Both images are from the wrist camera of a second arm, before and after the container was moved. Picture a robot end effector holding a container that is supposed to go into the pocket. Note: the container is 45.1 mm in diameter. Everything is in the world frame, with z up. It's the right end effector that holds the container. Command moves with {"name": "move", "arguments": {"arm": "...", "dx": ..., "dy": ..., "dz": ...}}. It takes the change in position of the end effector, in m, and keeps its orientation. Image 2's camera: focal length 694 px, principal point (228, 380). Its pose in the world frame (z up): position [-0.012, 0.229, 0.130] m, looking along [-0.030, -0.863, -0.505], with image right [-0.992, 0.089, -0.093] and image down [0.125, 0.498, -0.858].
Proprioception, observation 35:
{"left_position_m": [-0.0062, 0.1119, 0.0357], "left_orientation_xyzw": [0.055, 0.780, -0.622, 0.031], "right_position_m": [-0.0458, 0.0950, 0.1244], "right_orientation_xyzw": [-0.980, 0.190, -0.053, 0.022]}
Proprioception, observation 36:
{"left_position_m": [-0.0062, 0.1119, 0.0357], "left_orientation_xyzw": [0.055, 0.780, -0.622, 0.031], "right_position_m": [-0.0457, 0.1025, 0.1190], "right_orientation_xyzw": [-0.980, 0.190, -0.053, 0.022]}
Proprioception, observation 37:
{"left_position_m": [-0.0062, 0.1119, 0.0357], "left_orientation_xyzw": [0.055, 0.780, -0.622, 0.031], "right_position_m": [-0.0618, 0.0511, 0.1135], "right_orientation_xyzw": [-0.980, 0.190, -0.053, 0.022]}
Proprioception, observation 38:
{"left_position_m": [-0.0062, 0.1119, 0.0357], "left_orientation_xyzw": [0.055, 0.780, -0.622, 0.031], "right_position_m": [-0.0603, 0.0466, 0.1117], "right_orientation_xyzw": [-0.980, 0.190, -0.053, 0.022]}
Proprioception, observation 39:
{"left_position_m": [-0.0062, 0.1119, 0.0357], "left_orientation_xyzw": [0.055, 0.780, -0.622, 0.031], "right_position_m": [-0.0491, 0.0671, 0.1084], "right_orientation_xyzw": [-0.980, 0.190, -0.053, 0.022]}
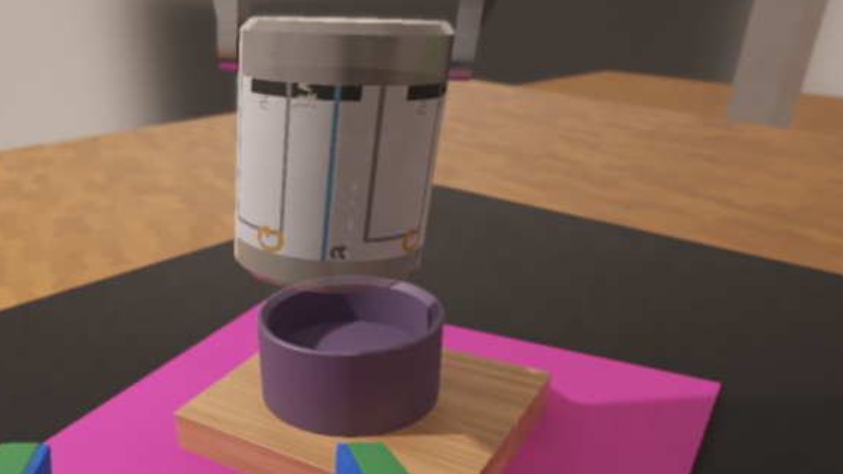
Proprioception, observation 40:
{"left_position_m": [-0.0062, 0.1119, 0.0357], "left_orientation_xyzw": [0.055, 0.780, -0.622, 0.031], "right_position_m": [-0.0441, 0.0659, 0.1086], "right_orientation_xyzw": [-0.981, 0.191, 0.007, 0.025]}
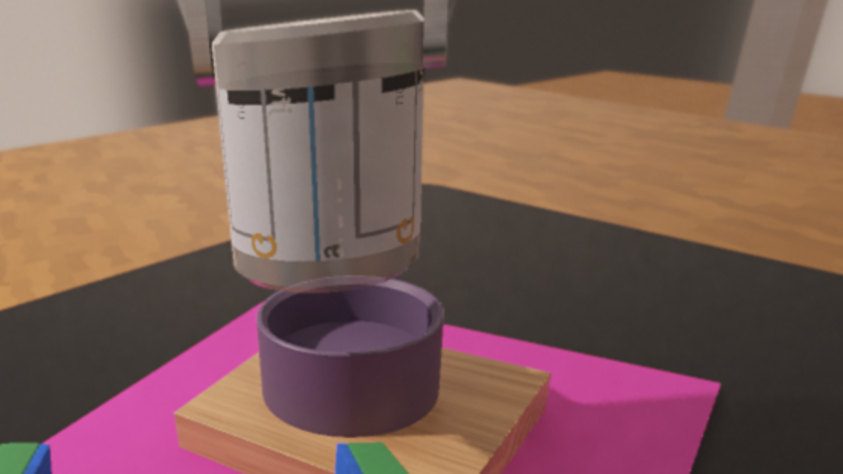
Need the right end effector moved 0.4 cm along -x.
{"name": "move", "arguments": {"arm": "right", "dx": -0.0040, "dy": 0.0000, "dz": 0.0000}}
